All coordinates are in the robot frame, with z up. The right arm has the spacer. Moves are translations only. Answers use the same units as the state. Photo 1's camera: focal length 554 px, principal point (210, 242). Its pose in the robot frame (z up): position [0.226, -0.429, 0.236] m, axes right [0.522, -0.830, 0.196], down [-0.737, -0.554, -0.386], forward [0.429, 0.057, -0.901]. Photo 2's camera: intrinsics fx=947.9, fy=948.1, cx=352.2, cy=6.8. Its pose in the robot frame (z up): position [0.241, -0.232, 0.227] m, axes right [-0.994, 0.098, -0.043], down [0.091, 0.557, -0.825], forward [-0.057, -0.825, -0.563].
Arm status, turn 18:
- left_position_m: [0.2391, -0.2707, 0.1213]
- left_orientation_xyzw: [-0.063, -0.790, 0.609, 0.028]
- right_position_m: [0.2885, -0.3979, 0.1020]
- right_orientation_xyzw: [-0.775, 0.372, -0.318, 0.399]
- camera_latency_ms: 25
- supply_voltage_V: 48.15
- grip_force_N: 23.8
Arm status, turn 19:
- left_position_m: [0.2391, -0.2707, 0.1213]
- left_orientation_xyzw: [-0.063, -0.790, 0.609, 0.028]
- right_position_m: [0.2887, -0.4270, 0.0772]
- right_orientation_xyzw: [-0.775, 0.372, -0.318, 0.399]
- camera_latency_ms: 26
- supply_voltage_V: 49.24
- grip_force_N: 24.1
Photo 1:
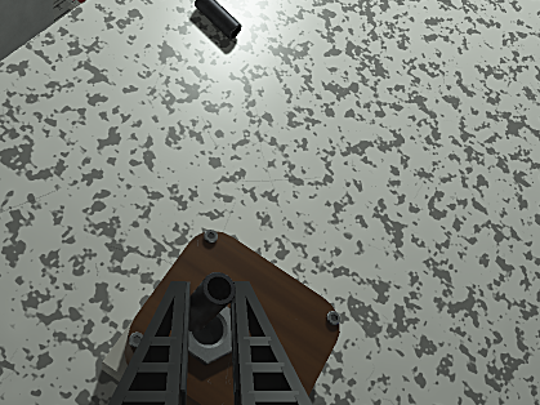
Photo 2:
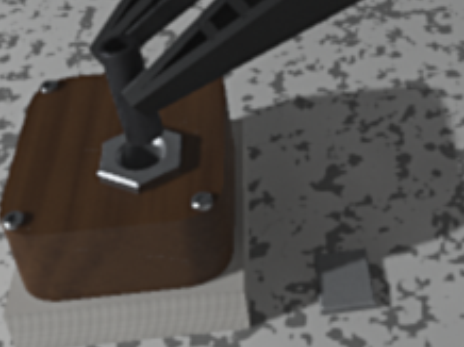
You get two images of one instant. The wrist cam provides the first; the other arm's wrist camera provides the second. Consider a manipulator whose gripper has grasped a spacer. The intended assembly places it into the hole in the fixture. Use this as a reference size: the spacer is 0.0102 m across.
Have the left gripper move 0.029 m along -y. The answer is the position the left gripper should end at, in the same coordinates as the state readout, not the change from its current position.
[0.2391, -0.2997, 0.1213]
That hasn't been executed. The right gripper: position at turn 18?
[0.2885, -0.3979, 0.1020]
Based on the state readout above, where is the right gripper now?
[0.2887, -0.4270, 0.0772]
